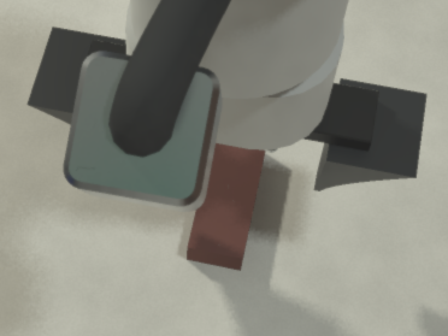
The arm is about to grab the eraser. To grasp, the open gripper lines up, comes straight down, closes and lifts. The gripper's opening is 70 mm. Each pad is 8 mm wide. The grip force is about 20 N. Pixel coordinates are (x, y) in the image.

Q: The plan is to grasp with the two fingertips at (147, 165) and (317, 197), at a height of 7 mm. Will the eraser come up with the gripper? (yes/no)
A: yes
